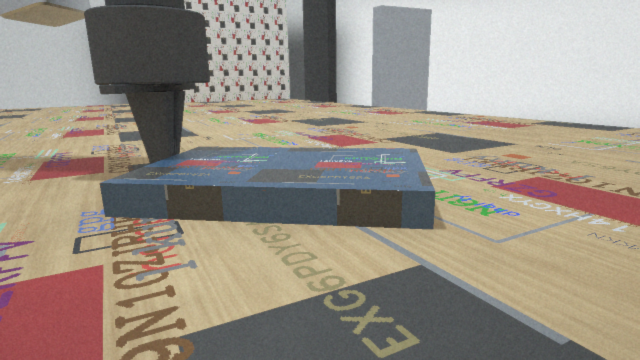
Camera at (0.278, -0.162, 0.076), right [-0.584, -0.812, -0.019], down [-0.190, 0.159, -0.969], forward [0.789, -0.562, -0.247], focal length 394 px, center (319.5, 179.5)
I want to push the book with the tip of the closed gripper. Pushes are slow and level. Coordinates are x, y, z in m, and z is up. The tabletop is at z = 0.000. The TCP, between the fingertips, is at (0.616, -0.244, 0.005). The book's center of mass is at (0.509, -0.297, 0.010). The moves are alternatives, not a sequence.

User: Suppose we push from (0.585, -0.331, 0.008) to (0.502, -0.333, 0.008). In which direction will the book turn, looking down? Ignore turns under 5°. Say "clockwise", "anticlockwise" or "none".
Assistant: clockwise

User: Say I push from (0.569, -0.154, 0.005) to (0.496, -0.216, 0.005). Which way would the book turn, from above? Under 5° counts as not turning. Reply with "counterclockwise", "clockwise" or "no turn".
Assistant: counterclockwise

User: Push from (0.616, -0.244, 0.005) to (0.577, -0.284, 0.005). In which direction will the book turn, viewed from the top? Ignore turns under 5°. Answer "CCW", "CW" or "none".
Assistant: CW

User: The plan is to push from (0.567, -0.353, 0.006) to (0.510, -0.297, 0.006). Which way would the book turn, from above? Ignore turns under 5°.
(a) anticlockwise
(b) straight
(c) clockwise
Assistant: b

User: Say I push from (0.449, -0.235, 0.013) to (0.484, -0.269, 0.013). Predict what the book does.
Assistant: It slides along with almost no turn.

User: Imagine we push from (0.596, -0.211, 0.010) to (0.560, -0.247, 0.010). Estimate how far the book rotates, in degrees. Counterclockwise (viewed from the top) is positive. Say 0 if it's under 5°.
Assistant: 0

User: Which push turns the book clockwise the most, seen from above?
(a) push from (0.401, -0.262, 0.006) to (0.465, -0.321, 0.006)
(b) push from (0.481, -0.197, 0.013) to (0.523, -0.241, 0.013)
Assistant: (b)
